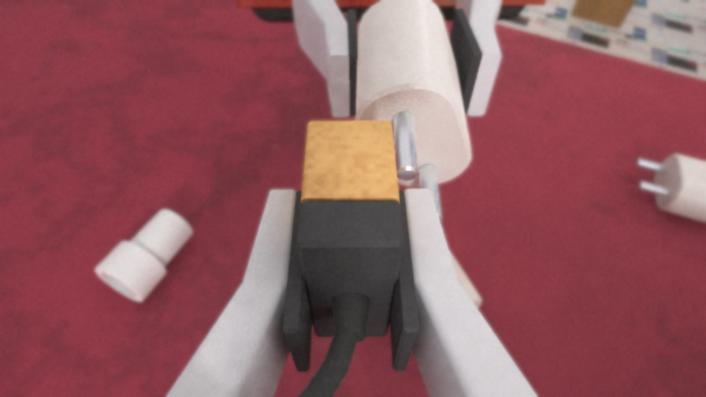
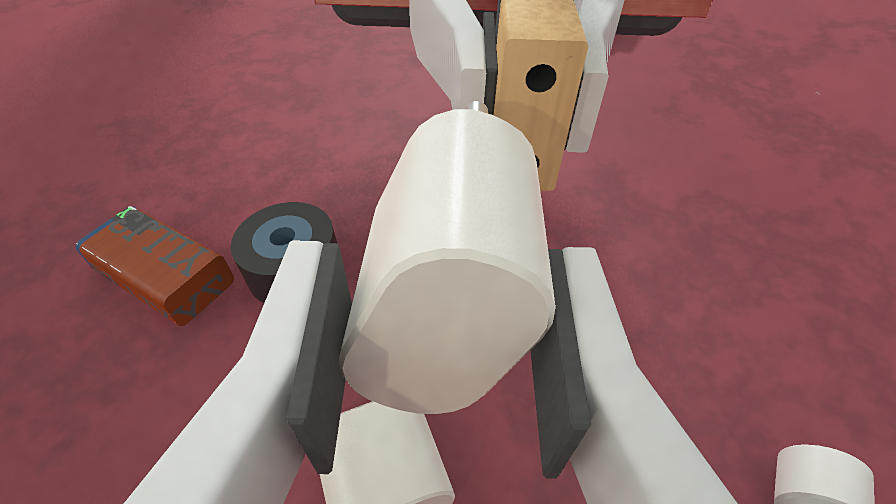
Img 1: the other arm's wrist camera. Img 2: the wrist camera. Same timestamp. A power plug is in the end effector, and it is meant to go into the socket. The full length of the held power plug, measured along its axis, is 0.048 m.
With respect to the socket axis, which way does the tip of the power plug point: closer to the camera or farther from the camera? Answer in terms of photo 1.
farther
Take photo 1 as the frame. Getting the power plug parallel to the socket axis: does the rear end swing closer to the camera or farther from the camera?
farther
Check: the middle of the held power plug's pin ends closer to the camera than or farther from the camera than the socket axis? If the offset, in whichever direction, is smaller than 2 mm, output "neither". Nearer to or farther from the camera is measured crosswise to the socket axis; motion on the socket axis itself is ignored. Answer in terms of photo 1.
farther
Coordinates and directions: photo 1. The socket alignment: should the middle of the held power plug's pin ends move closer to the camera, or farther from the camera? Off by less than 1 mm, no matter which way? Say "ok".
closer
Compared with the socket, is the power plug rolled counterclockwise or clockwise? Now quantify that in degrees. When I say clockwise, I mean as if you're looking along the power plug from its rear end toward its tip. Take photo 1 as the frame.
24° clockwise
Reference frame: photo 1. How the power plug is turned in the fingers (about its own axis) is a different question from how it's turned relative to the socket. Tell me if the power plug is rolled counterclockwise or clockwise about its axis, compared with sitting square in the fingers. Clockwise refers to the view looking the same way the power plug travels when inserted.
clockwise
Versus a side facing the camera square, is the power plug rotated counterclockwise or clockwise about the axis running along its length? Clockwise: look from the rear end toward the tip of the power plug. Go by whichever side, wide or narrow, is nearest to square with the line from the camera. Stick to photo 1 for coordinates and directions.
clockwise
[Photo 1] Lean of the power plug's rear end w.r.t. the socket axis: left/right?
right
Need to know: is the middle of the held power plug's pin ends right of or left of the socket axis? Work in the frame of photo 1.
right
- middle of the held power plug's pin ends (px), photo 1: (421, 200)
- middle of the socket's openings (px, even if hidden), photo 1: (350, 186)
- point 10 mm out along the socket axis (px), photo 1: (350, 150)
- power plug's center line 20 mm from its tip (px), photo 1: (415, 130)
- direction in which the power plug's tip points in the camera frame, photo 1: [-0.02, 0.84, -0.55]
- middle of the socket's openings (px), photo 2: (533, 124)
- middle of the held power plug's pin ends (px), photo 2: (454, 150)
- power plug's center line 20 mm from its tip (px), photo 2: (449, 213)
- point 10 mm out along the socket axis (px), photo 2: (537, 157)
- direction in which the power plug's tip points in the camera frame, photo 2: [0.05, -0.69, 0.72]
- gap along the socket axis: 1.0 mm
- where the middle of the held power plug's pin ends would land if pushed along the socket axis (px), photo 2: (454, 147)
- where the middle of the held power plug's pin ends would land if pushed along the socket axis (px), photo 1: (421, 204)
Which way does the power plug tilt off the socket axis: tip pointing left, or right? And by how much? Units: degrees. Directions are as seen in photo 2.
1° right
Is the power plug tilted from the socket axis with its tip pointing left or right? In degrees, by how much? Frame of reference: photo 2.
1° right
